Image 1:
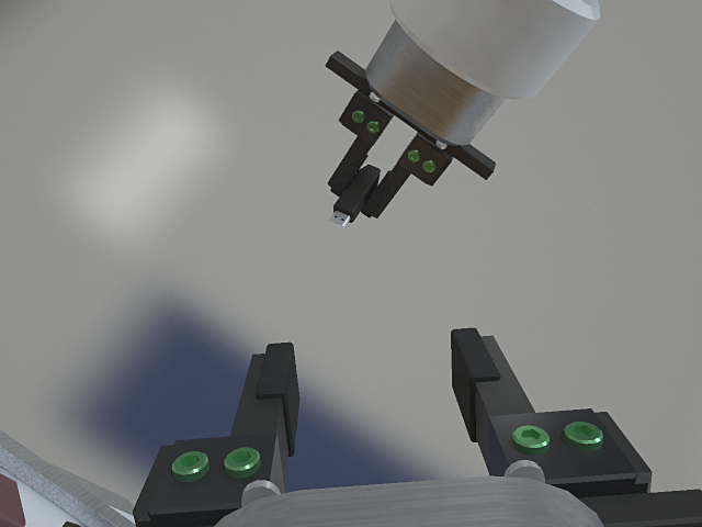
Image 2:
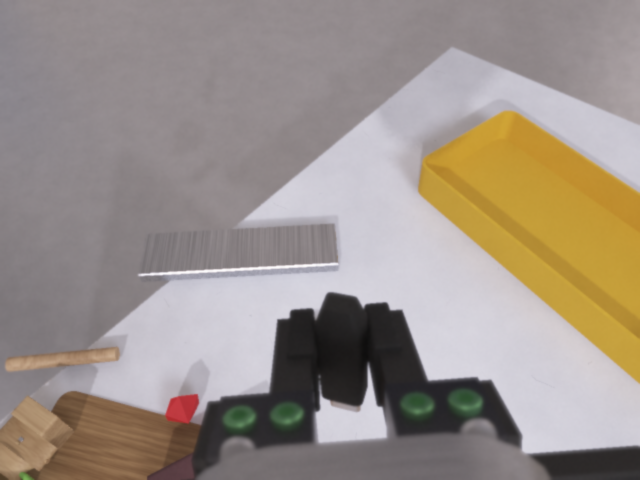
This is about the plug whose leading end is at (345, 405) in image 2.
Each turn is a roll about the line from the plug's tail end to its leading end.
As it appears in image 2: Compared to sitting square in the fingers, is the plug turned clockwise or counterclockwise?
Clockwise
